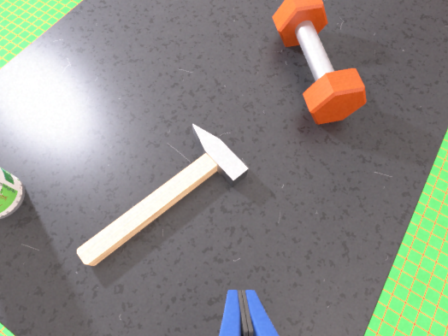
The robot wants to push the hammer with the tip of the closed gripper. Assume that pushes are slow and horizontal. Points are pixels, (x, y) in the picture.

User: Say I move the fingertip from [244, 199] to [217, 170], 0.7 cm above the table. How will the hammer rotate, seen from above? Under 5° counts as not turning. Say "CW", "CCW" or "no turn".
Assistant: no turn
